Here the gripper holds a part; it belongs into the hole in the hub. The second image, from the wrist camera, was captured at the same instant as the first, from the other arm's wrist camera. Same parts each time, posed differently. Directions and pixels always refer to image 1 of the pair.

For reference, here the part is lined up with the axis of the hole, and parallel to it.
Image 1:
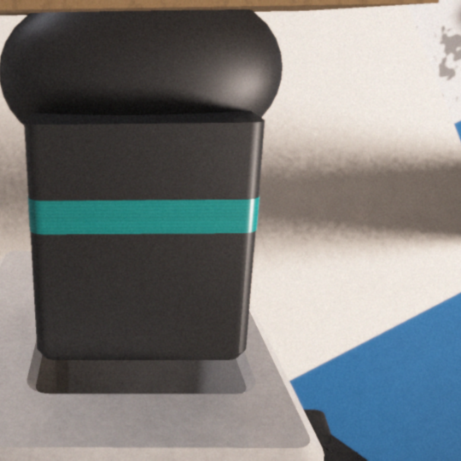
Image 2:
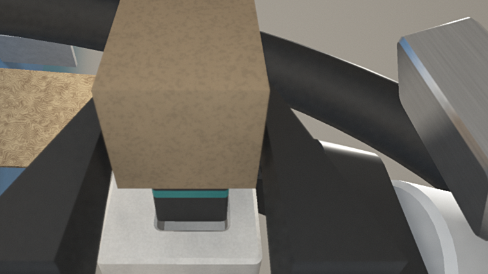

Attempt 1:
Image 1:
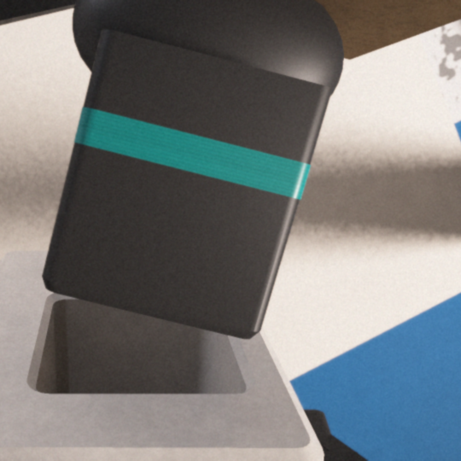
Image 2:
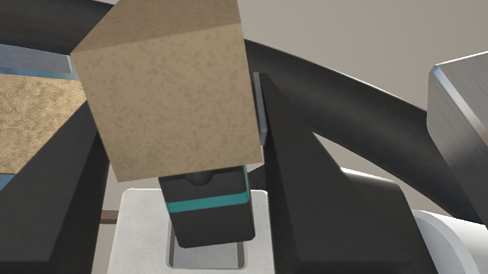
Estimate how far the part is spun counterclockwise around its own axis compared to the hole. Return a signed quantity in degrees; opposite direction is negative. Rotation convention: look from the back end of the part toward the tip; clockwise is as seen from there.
0.0

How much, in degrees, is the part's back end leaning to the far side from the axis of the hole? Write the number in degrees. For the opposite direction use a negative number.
13.2

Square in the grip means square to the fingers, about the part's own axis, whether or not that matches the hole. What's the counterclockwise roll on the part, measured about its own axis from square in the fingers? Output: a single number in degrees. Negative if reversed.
-1.3
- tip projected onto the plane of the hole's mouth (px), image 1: (140, 346)

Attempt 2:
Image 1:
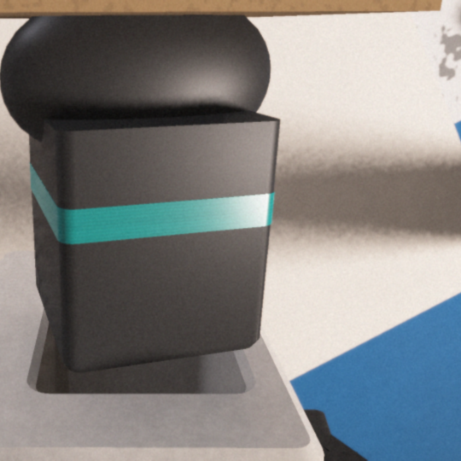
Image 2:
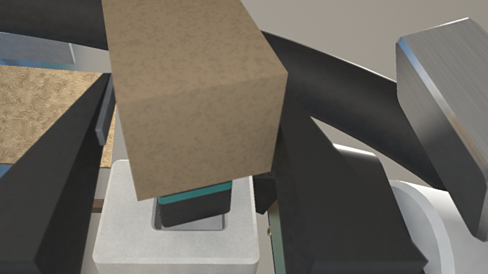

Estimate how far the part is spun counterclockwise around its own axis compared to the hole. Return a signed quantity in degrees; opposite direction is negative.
15.1

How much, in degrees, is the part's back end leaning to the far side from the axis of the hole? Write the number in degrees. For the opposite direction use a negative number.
0.4

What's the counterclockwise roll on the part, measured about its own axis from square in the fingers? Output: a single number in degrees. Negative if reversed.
15.1
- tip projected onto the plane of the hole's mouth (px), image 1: (137, 333)

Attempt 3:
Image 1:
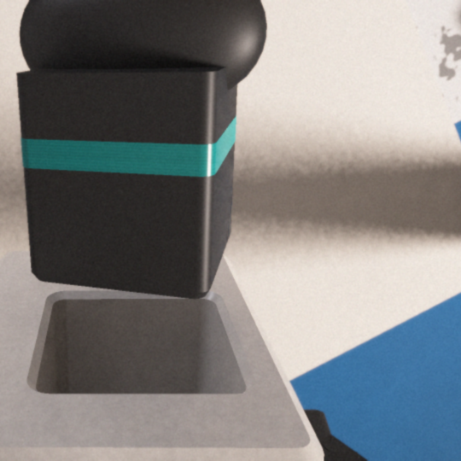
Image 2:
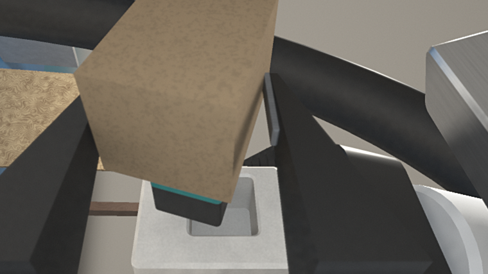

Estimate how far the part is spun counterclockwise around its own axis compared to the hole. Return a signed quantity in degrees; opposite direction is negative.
-17.4

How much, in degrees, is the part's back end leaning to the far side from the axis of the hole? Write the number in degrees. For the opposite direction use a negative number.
0.4

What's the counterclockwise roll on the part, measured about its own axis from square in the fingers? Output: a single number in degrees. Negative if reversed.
-17.4
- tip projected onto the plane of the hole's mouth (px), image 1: (137, 301)

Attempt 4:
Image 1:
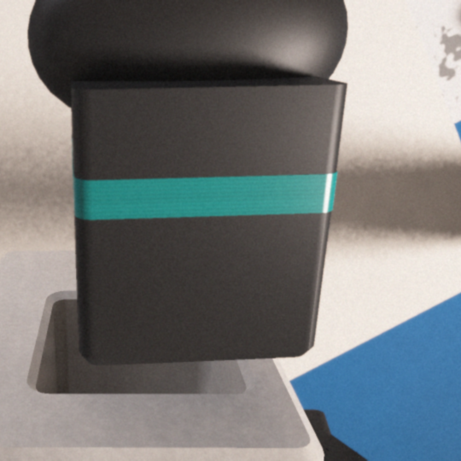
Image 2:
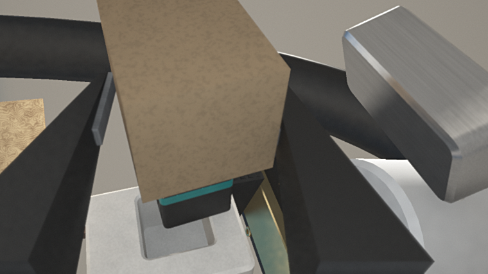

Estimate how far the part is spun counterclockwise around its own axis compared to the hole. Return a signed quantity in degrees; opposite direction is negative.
4.3

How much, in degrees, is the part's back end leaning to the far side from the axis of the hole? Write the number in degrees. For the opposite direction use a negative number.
0.0

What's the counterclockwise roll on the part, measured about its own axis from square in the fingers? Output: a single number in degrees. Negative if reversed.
18.3
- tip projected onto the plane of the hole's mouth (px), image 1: (176, 361)

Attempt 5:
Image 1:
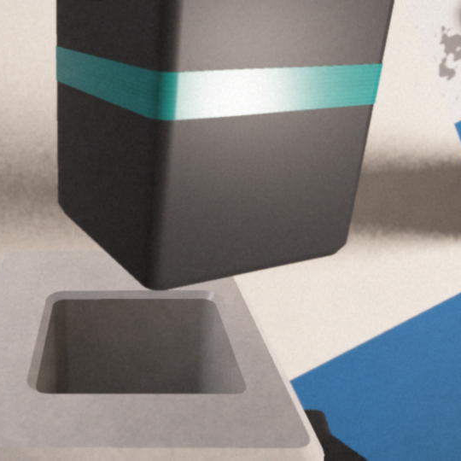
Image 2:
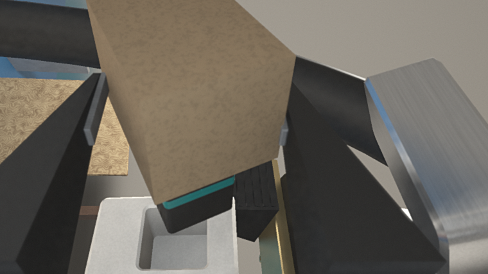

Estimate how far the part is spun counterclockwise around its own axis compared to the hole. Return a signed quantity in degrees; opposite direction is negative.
25.4

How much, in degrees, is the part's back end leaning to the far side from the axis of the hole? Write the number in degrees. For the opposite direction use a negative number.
-2.6

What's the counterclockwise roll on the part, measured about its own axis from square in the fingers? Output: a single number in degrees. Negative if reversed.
25.3
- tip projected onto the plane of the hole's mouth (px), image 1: (184, 360)
